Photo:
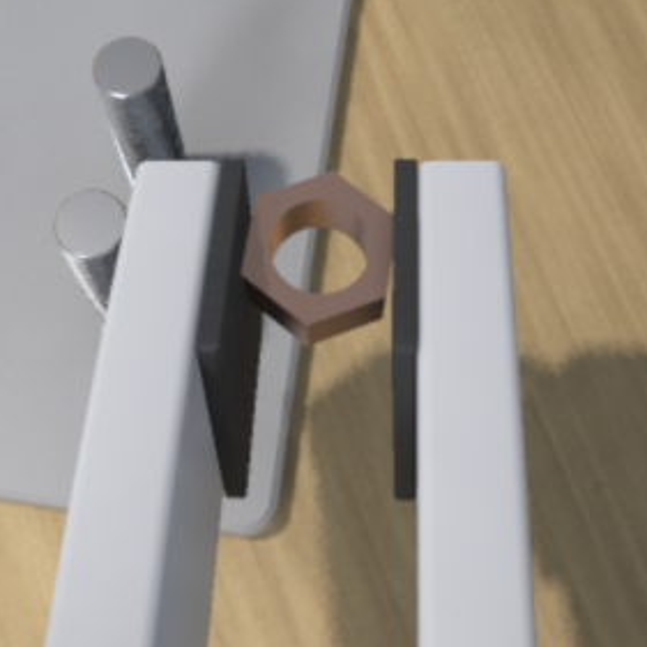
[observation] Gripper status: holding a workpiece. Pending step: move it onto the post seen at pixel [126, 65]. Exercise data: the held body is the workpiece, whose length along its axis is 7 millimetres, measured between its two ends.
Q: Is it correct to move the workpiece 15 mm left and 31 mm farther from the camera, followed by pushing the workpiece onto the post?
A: Not yet. Tilt the workpiece's tail end 3 deg farther from the camera, pivoting on its leading end. Then make that move, and slide it straight on.
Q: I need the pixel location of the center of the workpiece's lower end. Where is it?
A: [319, 271]
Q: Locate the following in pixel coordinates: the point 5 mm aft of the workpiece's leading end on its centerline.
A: [320, 253]
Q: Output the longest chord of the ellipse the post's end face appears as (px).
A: 71 px
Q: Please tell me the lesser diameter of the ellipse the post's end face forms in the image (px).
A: 59 px
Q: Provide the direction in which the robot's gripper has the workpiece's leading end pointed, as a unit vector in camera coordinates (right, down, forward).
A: [-0.07, 0.41, 0.91]
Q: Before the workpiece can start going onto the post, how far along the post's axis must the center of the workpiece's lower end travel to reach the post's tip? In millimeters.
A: 8 mm
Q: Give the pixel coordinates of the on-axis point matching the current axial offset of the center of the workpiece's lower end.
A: [115, 27]
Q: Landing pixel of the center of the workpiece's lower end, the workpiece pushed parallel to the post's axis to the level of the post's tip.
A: [321, 301]
